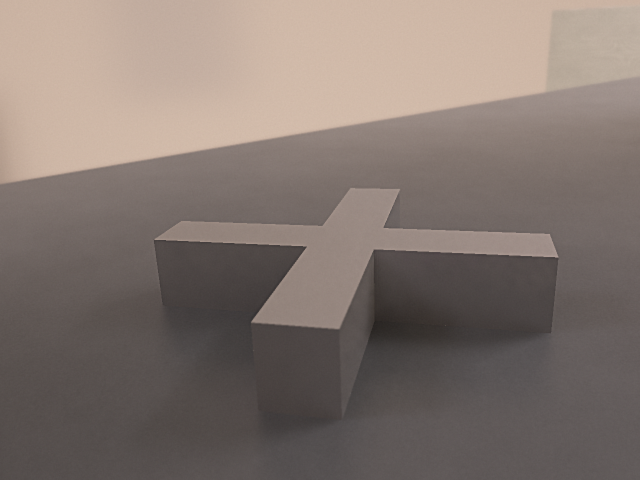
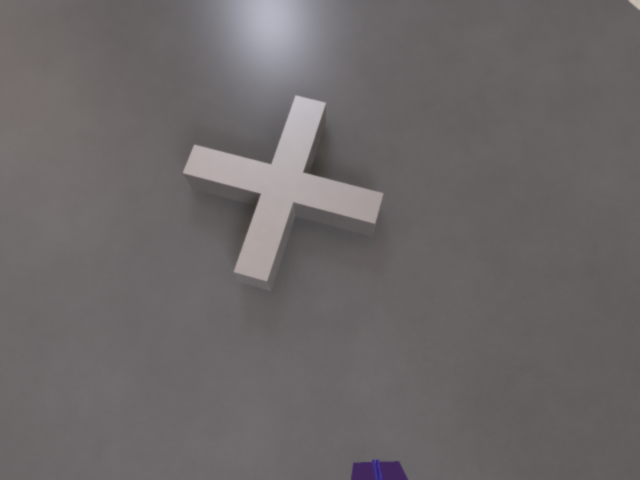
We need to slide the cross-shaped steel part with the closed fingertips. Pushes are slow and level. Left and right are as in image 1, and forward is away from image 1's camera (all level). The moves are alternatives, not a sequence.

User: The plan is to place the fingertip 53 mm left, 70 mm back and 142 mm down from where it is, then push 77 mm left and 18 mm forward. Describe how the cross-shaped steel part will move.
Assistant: It slides, and turns clockwise by about 5° (seen from above).

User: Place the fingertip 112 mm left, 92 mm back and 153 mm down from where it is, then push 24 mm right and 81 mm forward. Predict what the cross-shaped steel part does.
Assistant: It slides, and turns counterclockwise by about 45° (seen from above).

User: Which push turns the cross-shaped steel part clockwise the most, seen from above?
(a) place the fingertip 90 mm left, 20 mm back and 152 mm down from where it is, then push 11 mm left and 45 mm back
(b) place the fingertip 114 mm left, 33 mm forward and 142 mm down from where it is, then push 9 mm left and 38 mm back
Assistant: (a)

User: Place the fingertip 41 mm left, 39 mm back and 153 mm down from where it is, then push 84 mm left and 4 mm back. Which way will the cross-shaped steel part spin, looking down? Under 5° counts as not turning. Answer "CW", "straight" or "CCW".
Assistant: CW

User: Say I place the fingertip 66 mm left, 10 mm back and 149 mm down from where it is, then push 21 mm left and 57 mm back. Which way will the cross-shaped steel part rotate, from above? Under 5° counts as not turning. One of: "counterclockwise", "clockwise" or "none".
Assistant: clockwise

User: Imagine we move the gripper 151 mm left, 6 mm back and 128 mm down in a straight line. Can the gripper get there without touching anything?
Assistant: Yes.

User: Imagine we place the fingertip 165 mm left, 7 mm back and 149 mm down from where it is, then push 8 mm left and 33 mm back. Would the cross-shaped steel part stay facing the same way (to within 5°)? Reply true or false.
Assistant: false

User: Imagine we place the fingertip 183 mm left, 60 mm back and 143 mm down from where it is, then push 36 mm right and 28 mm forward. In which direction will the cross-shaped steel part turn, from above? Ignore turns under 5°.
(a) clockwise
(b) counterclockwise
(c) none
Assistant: a

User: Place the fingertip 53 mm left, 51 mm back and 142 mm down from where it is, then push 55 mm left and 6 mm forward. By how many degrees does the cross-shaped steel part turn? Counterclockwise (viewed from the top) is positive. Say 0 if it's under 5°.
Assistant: 0

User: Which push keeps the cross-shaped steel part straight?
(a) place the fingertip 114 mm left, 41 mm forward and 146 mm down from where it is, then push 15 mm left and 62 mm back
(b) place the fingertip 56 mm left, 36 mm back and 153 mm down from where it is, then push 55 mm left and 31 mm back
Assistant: (a)
